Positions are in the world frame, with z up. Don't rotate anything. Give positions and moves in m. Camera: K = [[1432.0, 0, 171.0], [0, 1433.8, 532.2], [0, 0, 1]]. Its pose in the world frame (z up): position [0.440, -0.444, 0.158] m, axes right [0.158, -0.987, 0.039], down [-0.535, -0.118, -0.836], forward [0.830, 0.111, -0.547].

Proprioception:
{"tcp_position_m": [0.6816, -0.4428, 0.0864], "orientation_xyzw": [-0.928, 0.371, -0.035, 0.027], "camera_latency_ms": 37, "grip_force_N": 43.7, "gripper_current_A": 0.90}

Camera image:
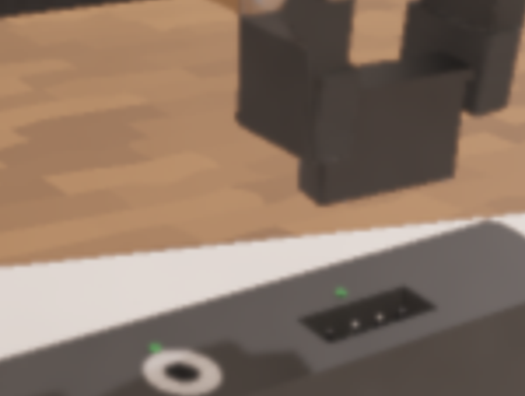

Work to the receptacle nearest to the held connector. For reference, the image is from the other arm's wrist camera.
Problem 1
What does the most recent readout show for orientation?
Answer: [-0.928, 0.371, -0.035, 0.027]

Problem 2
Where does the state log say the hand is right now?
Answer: [0.6816, -0.4428, 0.0864]
